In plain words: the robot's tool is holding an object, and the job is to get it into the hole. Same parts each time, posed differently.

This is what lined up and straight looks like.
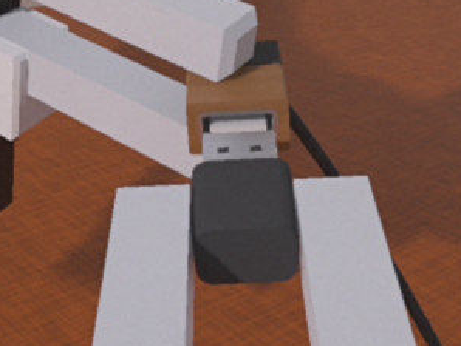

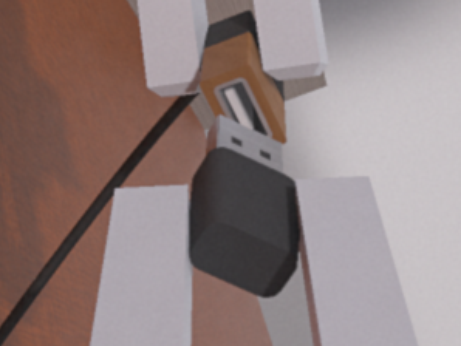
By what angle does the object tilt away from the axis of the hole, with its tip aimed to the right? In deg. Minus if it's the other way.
-0.4
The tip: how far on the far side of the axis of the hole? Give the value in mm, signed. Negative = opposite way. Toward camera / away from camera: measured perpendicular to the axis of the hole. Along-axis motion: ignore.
-3
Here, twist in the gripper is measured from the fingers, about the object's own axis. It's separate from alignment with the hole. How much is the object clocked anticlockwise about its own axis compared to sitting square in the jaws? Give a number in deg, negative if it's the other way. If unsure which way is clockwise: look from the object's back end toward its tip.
-30.9
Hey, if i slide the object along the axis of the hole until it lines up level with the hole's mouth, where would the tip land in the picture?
(245, 97)

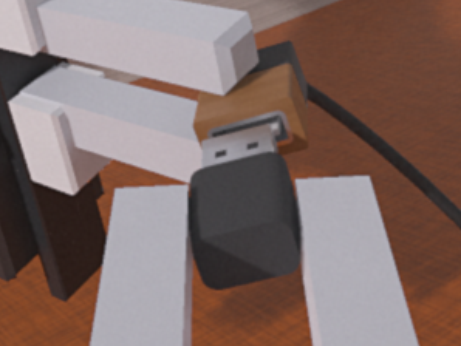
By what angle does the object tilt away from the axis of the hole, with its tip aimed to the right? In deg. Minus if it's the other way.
-5.3
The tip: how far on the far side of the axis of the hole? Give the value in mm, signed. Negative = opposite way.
1
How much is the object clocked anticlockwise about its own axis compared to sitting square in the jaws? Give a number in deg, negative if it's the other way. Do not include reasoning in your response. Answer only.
12.8
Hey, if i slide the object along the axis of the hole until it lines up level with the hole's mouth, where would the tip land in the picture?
(239, 137)
